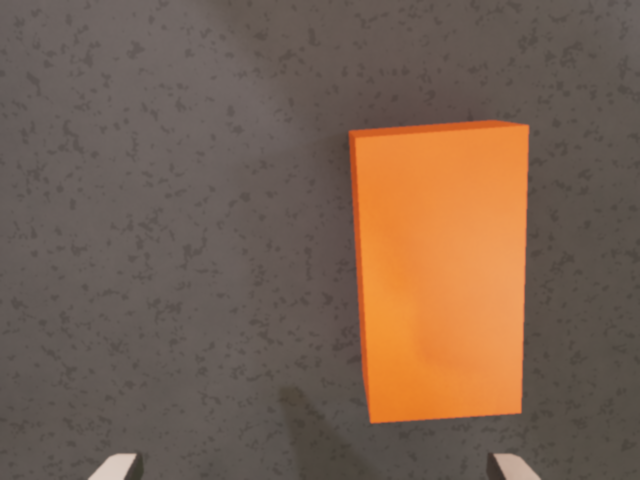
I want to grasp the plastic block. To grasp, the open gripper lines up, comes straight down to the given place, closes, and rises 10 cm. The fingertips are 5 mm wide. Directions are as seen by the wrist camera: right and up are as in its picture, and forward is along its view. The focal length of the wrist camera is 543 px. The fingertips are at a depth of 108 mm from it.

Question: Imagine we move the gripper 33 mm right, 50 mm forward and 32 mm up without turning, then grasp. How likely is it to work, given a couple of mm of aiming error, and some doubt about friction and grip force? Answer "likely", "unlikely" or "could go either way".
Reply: likely

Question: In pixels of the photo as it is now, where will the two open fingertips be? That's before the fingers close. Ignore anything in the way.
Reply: [313, 280] and [547, 281]
